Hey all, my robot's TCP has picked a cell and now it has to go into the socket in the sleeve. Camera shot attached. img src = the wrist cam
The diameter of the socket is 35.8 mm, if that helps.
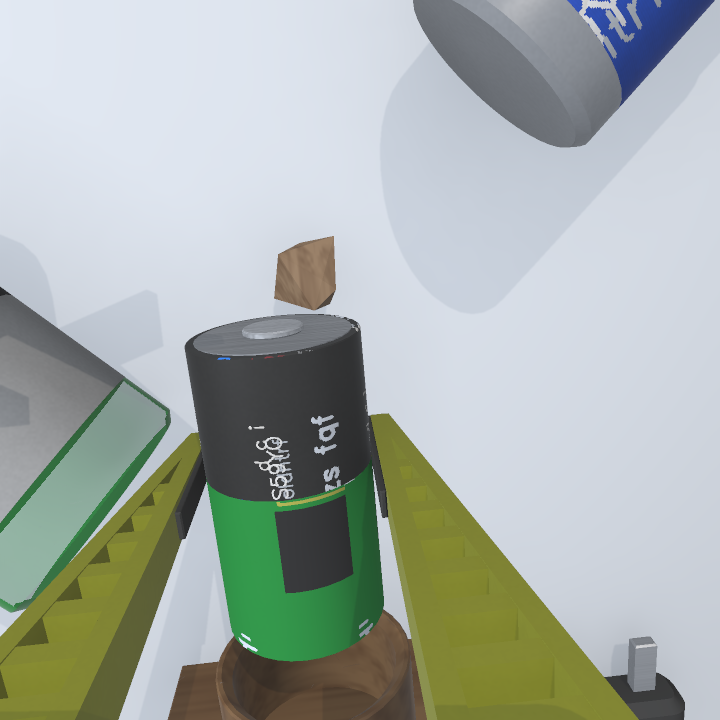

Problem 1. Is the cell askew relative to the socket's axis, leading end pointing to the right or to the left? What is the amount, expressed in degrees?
0°
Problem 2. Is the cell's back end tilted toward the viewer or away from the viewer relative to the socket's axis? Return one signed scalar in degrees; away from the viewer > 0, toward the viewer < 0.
0
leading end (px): (307, 607)
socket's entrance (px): (313, 655)
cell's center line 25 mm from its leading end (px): (294, 502)
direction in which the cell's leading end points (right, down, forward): [0.08, 0.96, 0.28]
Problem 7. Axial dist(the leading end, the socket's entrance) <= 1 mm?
no
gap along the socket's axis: 12 mm
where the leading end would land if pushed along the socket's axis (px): (313, 651)
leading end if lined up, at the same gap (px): (307, 610)
